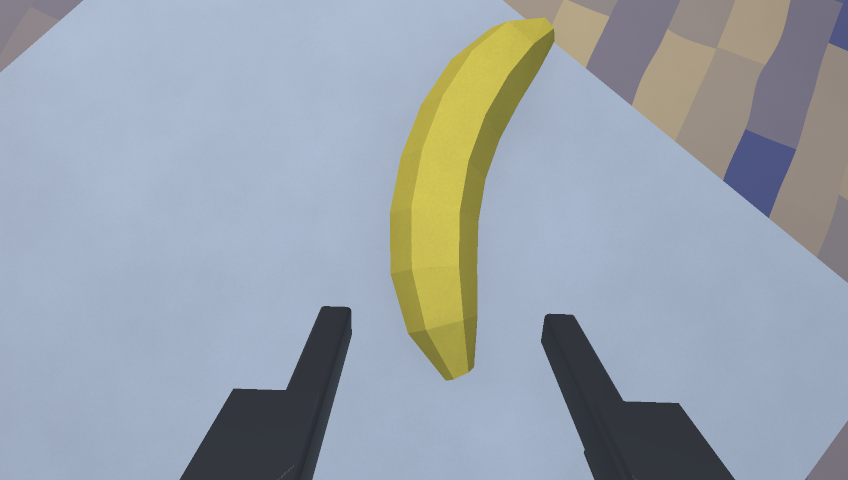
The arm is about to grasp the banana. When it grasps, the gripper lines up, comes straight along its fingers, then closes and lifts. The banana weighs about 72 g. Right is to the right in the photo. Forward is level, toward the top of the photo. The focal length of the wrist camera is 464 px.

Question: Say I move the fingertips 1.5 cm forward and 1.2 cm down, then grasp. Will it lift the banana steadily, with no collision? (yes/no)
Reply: yes

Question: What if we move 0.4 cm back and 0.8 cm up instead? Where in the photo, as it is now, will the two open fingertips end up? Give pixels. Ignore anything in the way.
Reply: (348, 334) and (548, 341)

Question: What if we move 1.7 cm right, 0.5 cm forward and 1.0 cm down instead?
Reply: (402, 306) and (579, 312)

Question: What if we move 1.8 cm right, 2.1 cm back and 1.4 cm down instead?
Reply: (407, 380) and (584, 386)
